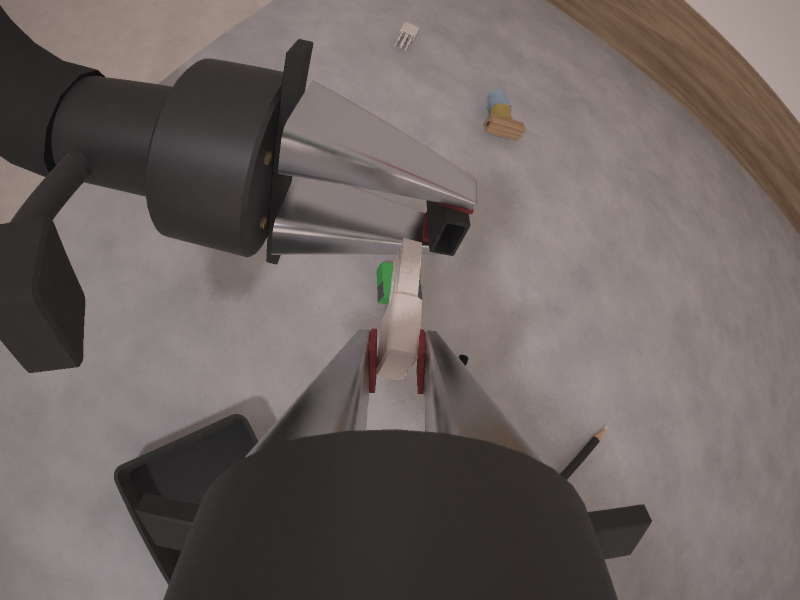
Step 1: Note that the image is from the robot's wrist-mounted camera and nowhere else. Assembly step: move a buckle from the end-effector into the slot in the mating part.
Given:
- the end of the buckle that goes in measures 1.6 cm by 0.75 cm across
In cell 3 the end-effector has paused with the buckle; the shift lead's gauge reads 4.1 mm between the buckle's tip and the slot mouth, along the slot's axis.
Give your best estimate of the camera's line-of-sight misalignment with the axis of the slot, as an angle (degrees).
47°

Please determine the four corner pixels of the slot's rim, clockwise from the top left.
[447, 223], [466, 227], [451, 254], [433, 250]

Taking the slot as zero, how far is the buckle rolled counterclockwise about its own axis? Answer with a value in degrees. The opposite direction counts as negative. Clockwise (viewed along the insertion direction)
0

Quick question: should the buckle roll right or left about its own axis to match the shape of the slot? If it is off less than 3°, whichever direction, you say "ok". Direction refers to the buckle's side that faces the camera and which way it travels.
ok

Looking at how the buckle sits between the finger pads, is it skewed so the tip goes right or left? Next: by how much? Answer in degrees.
Right, 4°

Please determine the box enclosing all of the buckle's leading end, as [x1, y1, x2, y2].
[393, 237, 422, 265]

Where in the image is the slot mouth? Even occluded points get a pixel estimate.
[449, 239]

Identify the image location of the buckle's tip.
[407, 252]

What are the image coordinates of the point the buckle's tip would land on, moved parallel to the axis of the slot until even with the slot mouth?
[407, 244]

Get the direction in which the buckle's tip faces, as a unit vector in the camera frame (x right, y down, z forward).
[0.09, -0.80, 0.59]

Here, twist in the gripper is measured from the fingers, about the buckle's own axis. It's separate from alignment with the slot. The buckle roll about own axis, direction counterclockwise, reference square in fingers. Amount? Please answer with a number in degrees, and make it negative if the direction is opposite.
-15

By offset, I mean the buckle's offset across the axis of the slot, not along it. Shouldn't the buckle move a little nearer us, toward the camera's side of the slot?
Yes

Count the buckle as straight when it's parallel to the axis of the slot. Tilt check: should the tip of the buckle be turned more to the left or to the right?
left

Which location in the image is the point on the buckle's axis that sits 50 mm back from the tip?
[395, 365]

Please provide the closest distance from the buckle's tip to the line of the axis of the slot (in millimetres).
17 mm
